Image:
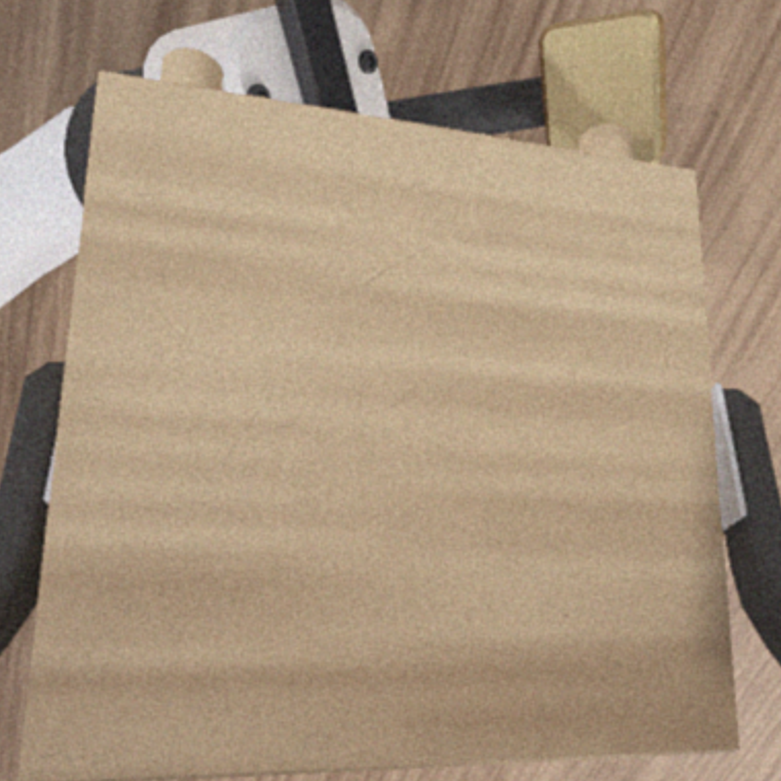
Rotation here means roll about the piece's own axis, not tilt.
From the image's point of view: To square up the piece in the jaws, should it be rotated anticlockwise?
yes
